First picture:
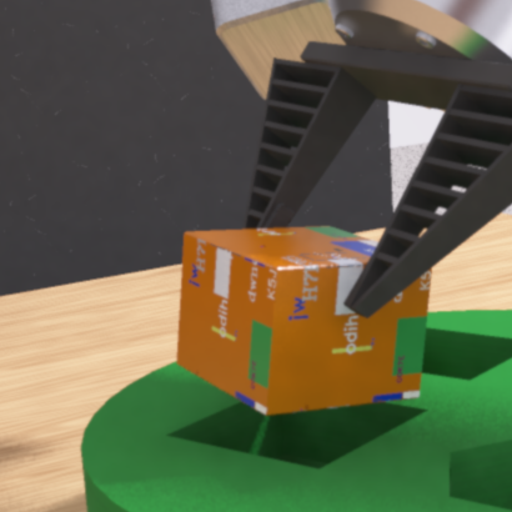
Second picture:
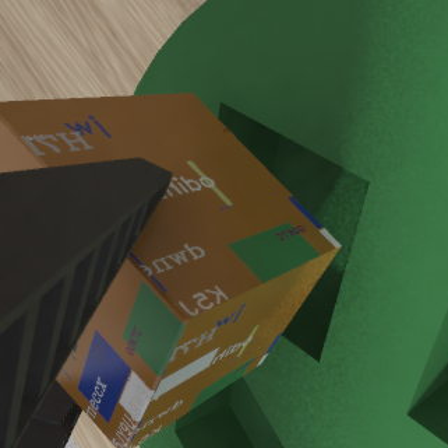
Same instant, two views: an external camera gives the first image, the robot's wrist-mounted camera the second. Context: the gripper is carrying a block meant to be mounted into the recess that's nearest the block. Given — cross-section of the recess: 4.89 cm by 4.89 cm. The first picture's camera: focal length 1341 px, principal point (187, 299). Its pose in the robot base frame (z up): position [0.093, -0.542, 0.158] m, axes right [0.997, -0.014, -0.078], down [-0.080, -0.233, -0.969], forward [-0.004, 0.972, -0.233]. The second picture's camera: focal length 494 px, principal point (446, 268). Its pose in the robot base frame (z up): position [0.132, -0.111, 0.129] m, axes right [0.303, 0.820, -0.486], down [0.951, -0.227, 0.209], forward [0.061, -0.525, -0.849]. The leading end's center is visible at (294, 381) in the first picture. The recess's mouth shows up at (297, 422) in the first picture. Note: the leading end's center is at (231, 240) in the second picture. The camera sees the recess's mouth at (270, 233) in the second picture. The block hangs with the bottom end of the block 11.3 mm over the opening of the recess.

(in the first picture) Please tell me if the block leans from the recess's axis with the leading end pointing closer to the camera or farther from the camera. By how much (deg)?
closer, 1°

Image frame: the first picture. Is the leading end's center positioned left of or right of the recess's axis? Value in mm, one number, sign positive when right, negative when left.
-0.1

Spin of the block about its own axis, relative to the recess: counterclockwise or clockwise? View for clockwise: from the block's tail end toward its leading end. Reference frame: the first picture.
clockwise

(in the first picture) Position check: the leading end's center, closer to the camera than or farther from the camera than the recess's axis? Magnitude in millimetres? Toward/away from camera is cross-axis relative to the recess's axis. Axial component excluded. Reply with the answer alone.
farther, 0.1 mm

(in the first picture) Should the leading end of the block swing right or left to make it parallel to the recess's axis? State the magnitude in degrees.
right, 8°
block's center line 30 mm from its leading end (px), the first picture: (303, 267)
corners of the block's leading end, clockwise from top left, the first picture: (176, 364), (318, 351), (418, 398), (265, 416)
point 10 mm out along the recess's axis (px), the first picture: (295, 385)
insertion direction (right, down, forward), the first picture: [0.08, 0.97, 0.23]
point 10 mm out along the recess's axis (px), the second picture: (236, 239)
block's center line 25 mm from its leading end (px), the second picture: (125, 278)
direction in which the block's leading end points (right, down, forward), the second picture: [0.44, -0.34, 0.83]
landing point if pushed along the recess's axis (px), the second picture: (270, 232)
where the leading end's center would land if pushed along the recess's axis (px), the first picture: (297, 422)

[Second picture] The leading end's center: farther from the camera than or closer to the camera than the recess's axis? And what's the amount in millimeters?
closer, 0.1 mm
